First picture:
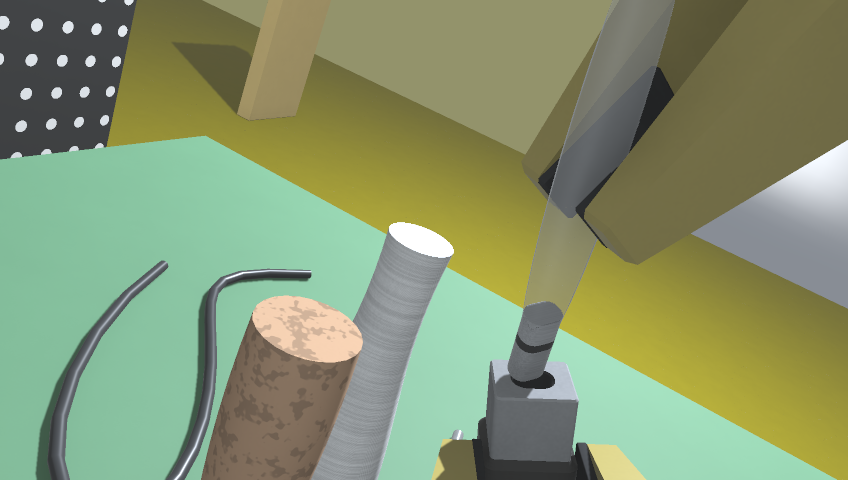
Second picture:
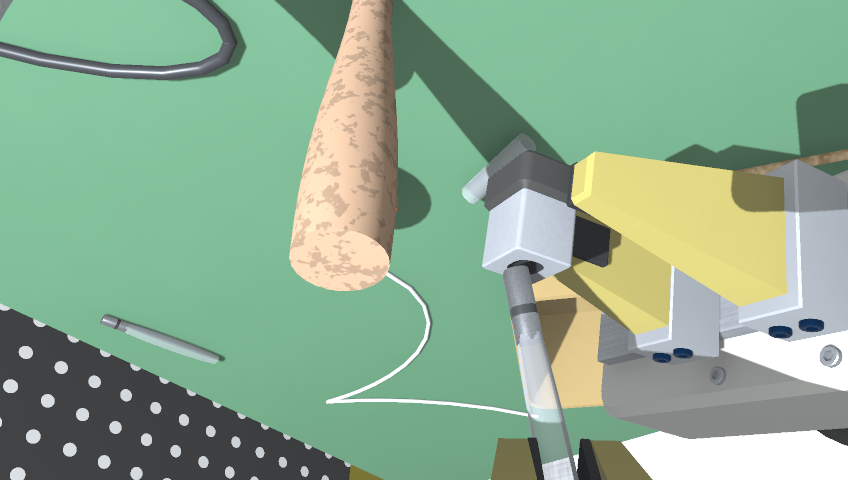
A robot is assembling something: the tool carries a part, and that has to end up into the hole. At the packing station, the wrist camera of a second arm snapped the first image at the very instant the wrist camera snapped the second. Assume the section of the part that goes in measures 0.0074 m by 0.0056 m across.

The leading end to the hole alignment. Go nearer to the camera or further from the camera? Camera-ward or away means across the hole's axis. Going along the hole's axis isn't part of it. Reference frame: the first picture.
nearer
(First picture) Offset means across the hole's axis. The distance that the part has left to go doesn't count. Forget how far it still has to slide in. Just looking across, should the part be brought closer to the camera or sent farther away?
closer
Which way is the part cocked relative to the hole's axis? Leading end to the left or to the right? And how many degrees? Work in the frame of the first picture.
8° left
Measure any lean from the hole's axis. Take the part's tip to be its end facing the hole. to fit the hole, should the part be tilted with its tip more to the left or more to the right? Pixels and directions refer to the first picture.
right
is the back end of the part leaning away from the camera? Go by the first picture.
no
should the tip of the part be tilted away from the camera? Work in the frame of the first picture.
no
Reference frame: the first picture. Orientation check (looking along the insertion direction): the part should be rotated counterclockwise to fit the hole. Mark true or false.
False
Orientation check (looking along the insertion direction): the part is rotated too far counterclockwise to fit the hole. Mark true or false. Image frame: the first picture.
True
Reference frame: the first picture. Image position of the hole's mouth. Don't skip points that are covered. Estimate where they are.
[532, 378]
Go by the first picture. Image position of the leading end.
[525, 369]
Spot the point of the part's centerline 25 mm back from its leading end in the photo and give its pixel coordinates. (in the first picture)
[554, 279]
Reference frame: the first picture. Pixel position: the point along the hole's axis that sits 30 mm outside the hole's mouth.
[547, 238]
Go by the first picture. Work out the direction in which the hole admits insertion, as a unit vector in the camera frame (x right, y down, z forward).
[-0.03, 0.93, 0.38]
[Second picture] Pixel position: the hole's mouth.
[525, 267]
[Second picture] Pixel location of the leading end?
[515, 271]
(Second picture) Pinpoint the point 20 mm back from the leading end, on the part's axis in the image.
[533, 359]
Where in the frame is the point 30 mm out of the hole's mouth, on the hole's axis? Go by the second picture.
[509, 402]
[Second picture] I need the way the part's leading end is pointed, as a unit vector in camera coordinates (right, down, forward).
[-0.15, -0.92, 0.35]
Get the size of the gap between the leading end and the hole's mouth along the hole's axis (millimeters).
1.0
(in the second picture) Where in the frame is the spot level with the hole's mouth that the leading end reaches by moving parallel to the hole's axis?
[515, 267]
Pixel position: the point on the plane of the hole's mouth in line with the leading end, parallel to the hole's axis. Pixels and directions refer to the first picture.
[524, 373]
